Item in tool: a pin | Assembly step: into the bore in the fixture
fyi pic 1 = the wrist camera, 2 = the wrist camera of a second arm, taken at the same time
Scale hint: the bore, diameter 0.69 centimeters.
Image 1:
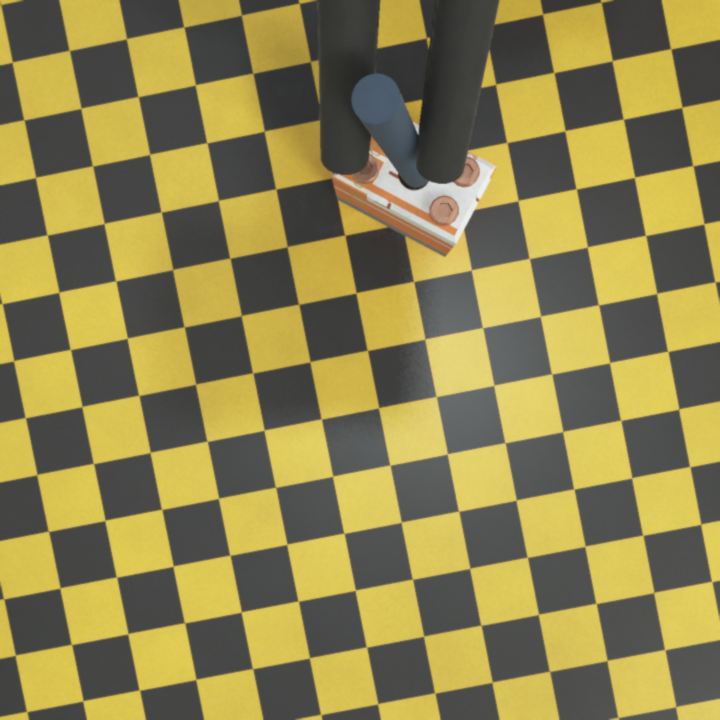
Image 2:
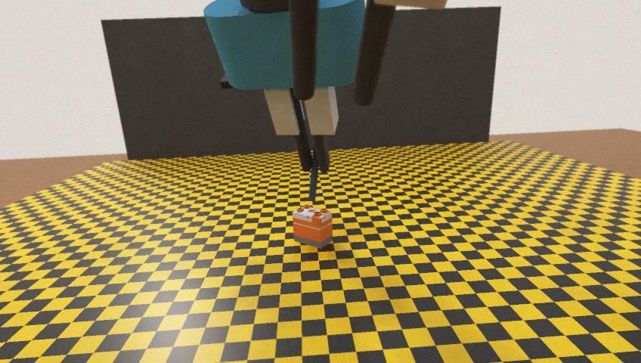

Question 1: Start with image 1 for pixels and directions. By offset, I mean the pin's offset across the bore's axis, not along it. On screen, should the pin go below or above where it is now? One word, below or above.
above
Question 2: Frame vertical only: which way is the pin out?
Toward the bottom
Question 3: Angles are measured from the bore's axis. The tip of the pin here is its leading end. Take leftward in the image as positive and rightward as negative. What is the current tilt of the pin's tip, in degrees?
-8°
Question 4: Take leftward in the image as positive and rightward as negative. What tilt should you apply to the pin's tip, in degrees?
8°
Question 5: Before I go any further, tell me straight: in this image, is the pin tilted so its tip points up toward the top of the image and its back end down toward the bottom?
Yes
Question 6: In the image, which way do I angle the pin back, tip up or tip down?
Tip down
